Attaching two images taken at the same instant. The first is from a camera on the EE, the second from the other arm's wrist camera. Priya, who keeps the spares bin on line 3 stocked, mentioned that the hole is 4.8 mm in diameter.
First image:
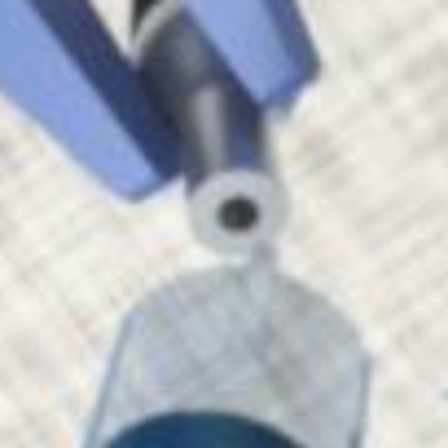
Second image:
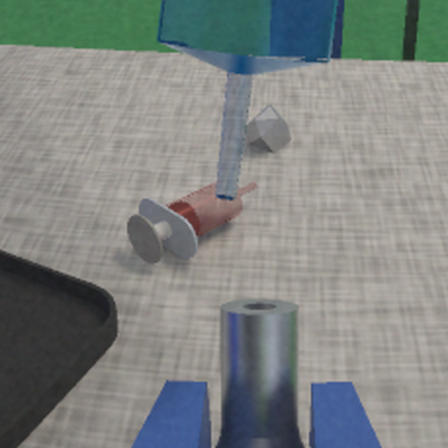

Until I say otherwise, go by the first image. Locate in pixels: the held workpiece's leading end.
[264, 255]
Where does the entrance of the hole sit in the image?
[238, 214]
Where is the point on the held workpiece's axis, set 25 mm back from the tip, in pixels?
[233, 408]
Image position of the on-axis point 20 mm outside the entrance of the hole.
[253, 326]
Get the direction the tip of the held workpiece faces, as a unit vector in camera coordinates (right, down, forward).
[0.20, -0.38, 0.90]
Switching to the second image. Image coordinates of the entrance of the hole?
[259, 306]
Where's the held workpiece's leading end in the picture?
[225, 197]
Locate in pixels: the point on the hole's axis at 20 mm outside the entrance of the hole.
[259, 168]
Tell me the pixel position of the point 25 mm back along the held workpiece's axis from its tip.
[247, 16]
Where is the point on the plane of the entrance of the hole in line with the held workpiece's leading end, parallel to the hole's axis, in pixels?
[225, 311]
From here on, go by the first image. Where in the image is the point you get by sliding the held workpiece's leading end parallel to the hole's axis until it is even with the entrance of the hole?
[251, 170]
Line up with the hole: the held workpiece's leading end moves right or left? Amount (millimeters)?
Left, 2 mm
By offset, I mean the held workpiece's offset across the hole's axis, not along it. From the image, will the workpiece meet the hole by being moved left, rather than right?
Yes
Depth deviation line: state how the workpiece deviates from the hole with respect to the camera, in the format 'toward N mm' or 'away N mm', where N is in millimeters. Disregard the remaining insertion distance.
toward 5 mm
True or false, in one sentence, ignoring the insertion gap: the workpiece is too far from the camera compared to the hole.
False, it is not too far from the camera.
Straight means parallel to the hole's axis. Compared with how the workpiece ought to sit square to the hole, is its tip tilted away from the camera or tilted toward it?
Away from the camera
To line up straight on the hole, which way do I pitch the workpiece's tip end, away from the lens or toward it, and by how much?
Toward the lens, 4°
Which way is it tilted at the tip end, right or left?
right
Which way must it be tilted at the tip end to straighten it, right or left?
left
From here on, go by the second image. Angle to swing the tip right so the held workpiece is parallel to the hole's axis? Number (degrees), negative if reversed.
7
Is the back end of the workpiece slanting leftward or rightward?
It slants rightward.
